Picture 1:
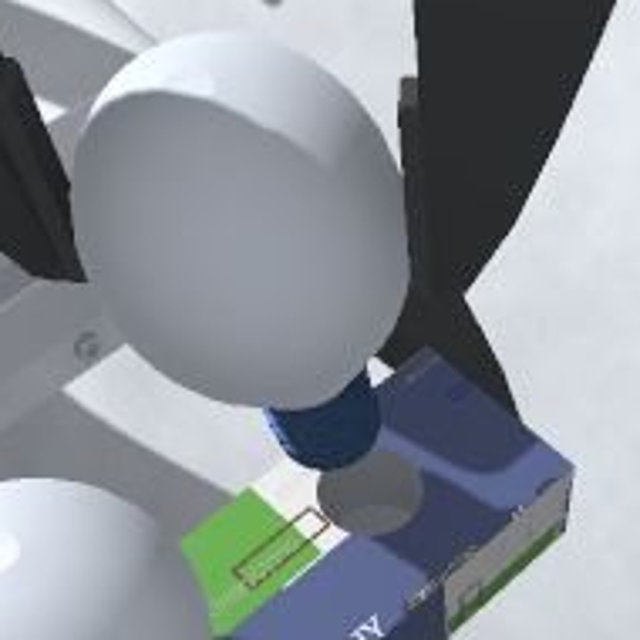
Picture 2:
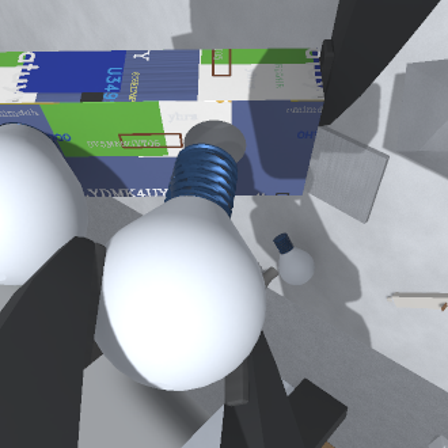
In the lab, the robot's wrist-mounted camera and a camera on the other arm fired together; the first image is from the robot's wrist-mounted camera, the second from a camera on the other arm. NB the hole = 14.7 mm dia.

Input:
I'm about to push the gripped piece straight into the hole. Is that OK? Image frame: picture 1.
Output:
Not yet. Tilt the gripped piece's tail end 7.0° right and 4.2° farther from the camera, pivoting on its leading end. Shift the gripped piece 3.6 mm right and 2.9 mm closer to the camera. Then push it straight in.
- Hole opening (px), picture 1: (370, 489)
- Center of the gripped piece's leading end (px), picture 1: (330, 425)
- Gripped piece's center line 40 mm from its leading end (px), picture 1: (221, 170)
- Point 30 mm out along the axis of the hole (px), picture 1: (342, 326)
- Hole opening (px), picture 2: (214, 146)
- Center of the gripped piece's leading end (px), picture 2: (207, 167)
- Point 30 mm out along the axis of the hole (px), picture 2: (212, 255)
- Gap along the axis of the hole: 10.6 mm
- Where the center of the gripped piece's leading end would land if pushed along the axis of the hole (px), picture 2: (208, 130)
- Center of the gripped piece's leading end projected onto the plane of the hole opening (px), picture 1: (340, 476)
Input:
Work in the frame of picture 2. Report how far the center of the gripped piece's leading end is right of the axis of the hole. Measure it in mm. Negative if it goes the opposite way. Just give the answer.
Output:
-1.6
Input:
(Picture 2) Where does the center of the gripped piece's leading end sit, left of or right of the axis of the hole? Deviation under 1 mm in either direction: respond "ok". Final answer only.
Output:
Left
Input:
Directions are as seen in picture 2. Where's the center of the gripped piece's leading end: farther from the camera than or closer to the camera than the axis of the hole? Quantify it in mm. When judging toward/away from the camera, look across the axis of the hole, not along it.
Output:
Closer, 4.4 mm
